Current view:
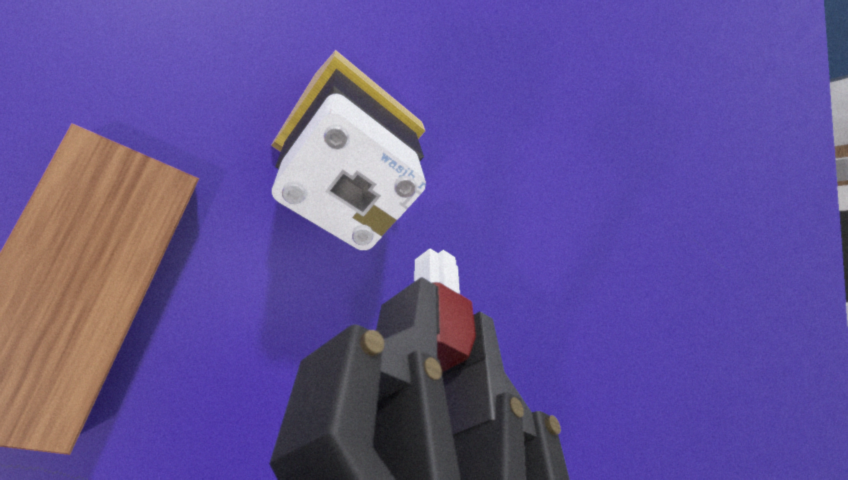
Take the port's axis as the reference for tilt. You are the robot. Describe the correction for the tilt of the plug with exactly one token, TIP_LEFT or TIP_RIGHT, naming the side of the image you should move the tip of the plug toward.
TIP_LEFT
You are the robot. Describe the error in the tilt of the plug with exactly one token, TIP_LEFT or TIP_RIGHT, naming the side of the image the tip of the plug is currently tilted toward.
TIP_RIGHT
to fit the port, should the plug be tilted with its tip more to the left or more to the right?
left
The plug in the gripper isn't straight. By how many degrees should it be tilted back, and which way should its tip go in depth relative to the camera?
11°, tip away from the camera
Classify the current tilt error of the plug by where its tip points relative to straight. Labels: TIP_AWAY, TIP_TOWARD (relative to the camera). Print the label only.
TIP_TOWARD
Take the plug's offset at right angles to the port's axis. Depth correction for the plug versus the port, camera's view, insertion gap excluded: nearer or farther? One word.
nearer
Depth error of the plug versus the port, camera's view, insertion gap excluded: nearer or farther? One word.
farther
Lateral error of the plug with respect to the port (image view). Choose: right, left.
Right
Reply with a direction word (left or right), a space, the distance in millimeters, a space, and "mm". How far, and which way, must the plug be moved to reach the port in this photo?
left 21 mm
